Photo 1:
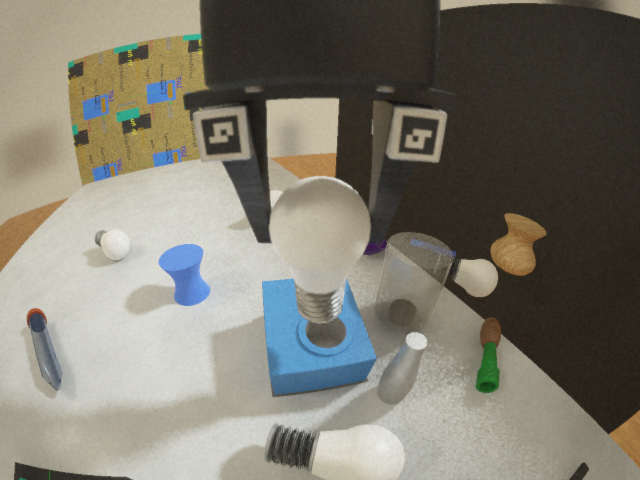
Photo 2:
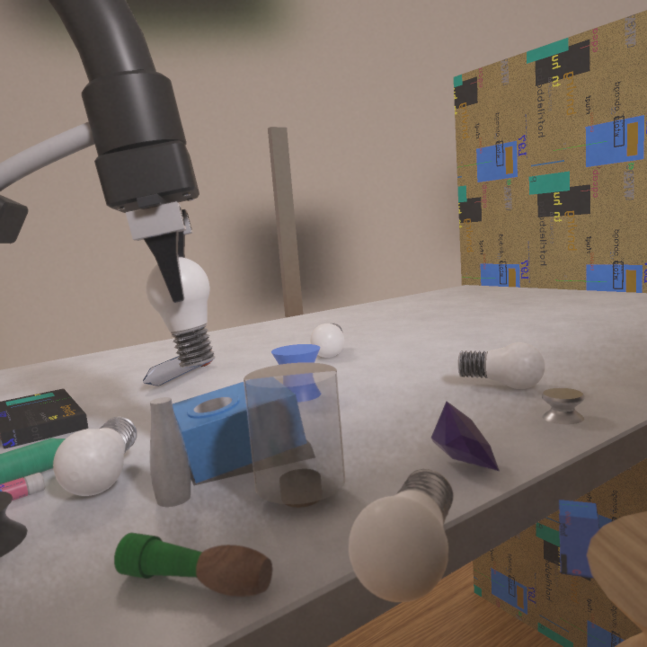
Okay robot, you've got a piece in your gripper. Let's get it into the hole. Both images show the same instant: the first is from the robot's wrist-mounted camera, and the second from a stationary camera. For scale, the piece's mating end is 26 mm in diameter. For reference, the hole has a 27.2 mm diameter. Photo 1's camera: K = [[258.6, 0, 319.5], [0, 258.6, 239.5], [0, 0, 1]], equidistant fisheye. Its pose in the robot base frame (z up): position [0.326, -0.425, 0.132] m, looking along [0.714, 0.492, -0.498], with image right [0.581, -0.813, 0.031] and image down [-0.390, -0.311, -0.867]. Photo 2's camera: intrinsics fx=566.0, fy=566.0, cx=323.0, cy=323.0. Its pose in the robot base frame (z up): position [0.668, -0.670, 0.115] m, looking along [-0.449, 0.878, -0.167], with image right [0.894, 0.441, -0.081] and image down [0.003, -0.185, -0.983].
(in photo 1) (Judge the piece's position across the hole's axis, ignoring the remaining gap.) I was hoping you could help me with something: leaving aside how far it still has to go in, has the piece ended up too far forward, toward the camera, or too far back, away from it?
forward
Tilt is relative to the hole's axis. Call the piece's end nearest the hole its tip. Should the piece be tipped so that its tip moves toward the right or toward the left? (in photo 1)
Its tip should move toward the left.
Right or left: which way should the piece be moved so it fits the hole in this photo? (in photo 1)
right
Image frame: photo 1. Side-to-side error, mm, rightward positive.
-5.4 mm
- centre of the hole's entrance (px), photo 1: (326, 330)
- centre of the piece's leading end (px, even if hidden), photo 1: (320, 305)
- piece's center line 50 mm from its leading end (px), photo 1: (320, 233)
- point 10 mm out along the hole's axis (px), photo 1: (327, 322)
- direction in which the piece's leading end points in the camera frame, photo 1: [0.00, 0.79, 0.61]
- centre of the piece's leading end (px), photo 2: (197, 362)
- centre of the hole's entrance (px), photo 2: (213, 404)
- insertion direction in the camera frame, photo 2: [0.21, 0.96, 0.21]
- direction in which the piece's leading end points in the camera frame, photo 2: [0.22, 0.96, 0.16]
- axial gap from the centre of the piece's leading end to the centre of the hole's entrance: 30.6 mm
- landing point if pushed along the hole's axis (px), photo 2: (208, 403)
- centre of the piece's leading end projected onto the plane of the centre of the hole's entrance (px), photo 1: (317, 334)
